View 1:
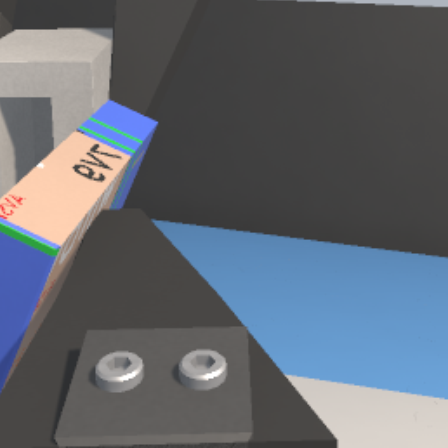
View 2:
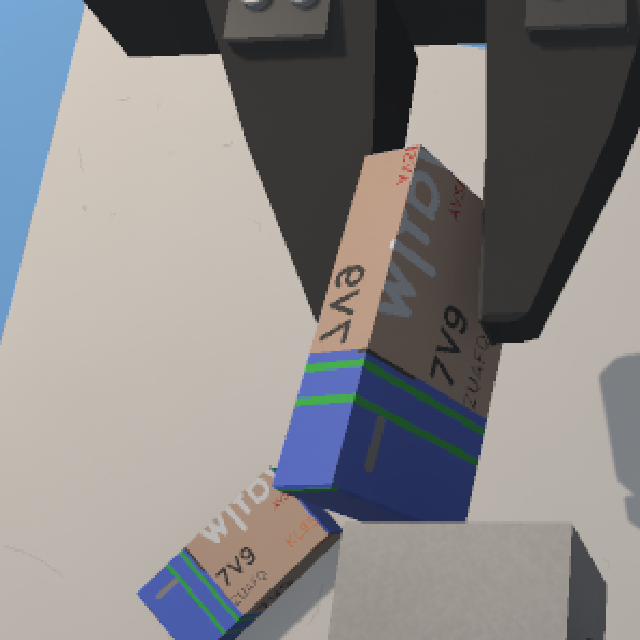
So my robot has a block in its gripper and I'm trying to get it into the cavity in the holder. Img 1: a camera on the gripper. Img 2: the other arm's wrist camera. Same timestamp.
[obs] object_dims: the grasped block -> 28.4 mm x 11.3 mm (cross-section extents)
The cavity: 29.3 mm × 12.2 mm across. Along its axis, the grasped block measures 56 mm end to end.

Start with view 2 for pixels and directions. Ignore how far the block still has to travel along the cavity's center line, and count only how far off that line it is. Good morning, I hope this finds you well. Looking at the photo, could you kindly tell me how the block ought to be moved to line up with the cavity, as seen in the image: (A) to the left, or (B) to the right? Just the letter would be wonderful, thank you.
B
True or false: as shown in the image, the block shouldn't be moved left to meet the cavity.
True
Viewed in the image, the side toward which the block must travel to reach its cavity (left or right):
Right
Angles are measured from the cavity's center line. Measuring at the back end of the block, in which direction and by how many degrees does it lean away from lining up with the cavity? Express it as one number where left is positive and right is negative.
-6°
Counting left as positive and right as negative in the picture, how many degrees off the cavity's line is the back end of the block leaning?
-6°
